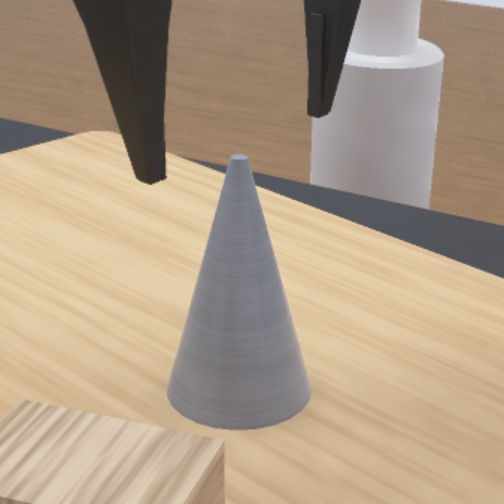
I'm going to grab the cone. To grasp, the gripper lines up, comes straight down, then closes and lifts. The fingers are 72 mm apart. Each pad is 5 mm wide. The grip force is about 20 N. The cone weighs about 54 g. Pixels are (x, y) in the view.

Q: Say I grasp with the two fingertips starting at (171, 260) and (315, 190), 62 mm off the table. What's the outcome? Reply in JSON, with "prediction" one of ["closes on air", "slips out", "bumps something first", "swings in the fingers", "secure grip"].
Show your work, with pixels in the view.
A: Way in: clear.
The fingers overlap it by 22 mm from their tips.
Width at the pads: 16 mm
Once gripped, the pads press on it about 15° from head-on.
Weight: about 54 g
Center of mass: (239, 330), 2 mm horizontally from the middle of where it's gripped
The pads can hold that.
Answer: {"prediction": "secure grip"}
